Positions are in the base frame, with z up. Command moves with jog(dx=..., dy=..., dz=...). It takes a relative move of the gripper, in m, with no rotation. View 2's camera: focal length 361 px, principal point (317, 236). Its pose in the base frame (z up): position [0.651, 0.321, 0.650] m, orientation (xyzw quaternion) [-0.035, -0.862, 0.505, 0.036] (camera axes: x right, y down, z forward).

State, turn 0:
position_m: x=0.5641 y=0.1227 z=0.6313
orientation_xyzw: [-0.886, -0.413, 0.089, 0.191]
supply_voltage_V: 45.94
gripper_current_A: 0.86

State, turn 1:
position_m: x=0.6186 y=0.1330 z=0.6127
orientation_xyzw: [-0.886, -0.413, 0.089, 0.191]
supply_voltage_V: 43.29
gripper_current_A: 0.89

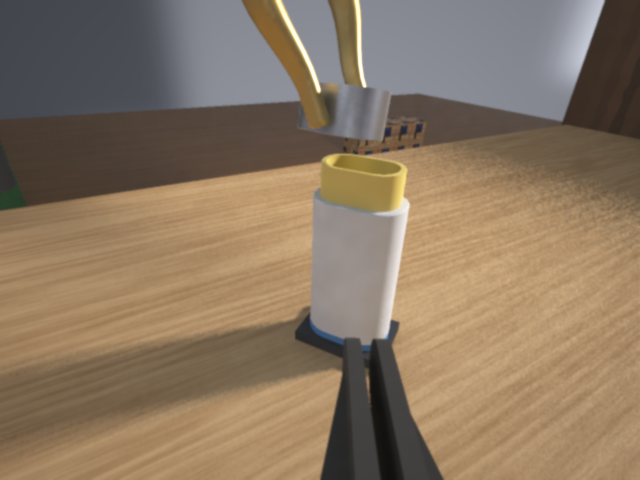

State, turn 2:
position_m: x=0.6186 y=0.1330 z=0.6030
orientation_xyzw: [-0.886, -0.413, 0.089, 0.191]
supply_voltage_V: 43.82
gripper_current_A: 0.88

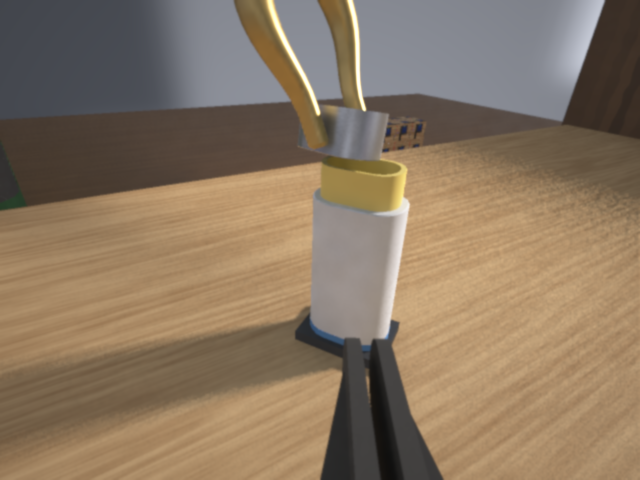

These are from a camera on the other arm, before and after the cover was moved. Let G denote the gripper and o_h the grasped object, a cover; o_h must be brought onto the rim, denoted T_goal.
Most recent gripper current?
0.88 A
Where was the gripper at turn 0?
x=0.5641 y=0.1227 z=0.6313
